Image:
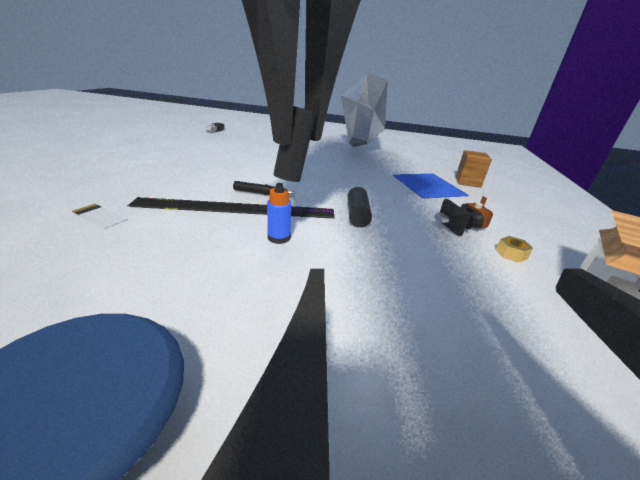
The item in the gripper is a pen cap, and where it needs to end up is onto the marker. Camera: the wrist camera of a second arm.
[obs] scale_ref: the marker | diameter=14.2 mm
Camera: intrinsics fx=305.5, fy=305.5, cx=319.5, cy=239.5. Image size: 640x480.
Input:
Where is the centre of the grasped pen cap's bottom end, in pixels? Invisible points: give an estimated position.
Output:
(286, 178)
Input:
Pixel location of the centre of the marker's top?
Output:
(279, 183)
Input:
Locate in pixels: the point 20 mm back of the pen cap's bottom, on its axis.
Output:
(293, 148)
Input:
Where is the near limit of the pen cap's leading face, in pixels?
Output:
(287, 180)
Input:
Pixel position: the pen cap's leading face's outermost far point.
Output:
(286, 175)
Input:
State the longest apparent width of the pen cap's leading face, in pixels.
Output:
28
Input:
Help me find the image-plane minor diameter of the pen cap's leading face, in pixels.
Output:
5
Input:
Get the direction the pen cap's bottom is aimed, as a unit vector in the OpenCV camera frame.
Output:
[-0.25, 0.91, 0.33]
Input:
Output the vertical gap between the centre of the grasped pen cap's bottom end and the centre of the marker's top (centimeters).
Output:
0.4
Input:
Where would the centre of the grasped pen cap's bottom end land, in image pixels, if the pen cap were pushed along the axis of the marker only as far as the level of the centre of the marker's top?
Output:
(286, 184)
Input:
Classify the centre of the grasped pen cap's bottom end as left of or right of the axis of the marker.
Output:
right
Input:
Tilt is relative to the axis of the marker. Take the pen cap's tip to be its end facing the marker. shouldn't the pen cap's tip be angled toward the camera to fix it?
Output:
no
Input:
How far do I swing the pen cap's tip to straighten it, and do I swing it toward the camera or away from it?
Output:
10°, away from the camera
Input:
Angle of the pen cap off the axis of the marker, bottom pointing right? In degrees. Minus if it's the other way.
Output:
-12
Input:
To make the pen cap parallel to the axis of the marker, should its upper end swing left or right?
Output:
left
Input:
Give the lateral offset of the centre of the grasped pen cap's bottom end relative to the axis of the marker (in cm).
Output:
0.5
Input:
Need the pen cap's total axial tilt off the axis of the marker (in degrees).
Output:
16
